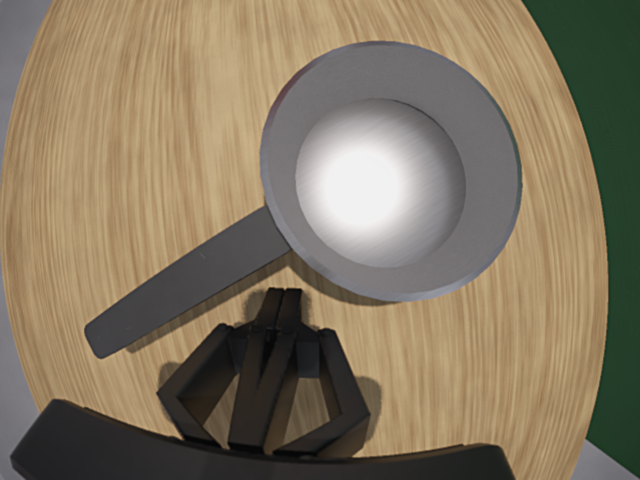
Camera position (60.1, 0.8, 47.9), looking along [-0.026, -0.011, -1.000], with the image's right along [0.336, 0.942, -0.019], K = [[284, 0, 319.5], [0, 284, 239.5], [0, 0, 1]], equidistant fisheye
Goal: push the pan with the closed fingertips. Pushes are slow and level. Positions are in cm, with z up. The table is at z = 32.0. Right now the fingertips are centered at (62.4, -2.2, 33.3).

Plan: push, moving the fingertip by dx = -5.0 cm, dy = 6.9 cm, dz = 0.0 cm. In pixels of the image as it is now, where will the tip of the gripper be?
(377, 174)

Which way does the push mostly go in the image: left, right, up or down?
up

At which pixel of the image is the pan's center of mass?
(373, 180)

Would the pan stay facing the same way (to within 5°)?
Yes
